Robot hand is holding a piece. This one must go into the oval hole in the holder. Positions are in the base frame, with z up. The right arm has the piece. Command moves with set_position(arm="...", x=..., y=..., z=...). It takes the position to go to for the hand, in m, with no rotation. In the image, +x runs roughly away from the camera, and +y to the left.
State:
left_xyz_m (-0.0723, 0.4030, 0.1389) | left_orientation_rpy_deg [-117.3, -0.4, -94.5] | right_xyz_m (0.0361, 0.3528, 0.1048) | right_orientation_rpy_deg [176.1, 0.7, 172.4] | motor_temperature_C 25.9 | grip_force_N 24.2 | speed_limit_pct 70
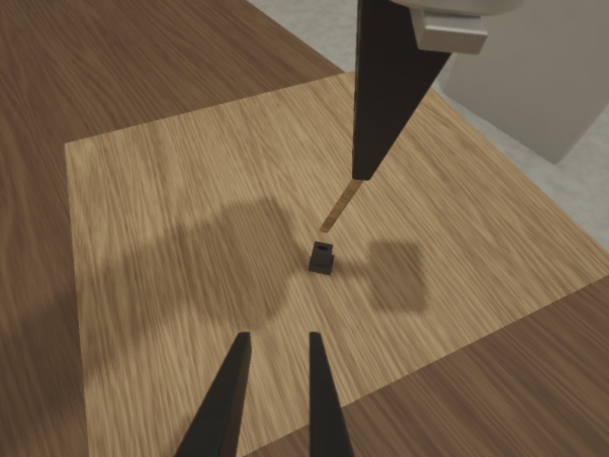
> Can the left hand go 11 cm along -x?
set_position(arm="left", x=-0.1823, y=0.4030, z=0.1389)

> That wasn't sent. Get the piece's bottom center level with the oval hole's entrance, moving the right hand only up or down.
set_position(arm="right", x=0.0361, y=0.3528, z=0.0825)
